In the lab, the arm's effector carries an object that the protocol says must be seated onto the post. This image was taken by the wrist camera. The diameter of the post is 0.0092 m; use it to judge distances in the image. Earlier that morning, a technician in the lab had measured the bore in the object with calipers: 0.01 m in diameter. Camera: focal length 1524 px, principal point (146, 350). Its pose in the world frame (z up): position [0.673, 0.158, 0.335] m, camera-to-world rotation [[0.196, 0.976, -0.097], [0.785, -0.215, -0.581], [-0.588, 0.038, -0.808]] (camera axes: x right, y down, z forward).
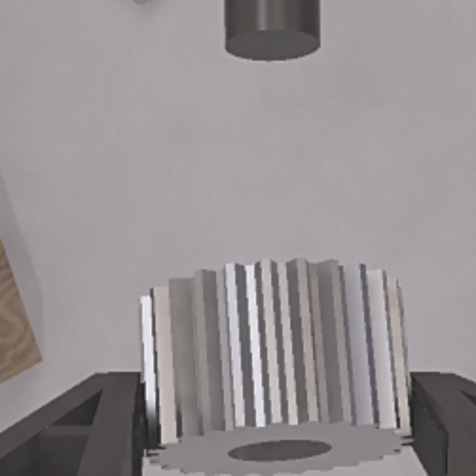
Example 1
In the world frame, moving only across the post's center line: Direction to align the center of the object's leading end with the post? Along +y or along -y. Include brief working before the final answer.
Move right ≈ 0.5 mm, along [0.20, 0.83, -0.52]
Move to the far side ≈ -6.6 mm, along [0.04, -0.54, -0.84]
y: 0.5 × 0.83 + -6.6 × -0.54 = 4.0 mm
Answer: +y

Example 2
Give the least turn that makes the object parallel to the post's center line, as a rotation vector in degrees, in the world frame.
[2, 5, -7]

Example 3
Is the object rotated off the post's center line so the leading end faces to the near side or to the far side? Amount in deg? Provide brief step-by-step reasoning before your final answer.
Leading end at (268, 300)
10 mm back along its center line: (276, 400)
If it were straight, that would be at (269, 402)
The difference has a component of 1.3 px to the near side
At about 0.98 px/mm, that's 1.3 / 0.98 = 1.3 mm
Its rear end leans asin(1.3 / 10) = 7° that way, so its leading end points to the far side
Answer: Far side, 7°

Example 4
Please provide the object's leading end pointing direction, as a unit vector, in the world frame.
[-0.98, 0.02, -0.22]

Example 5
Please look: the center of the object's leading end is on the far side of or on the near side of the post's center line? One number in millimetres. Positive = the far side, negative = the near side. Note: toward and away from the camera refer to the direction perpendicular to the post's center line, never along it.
6.6

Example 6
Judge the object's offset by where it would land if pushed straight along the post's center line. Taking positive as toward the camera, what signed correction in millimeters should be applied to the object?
+6.6 mm

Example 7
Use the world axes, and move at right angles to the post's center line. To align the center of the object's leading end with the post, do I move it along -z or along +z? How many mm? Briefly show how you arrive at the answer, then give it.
Move right ≈ 0.5 mm, along [0.20, 0.83, -0.52]
Move to the far side ≈ -6.6 mm, along [0.04, -0.54, -0.84]
z: 0.5 × -0.52 + -6.6 × -0.84 = 5.3 mm
Answer: +z, 5.3 mm

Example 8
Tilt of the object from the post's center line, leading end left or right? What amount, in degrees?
Left, 4°

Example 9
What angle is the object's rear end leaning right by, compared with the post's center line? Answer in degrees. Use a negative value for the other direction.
4
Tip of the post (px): (272, 46)
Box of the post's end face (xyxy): [224, 29, 320, 61]
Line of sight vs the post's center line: 71°
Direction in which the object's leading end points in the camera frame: [-0.05, -0.96, 0.26]
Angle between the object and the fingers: 63°

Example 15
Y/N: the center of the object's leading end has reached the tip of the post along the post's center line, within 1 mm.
No
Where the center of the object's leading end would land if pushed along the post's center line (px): (267, 67)
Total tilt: 9°
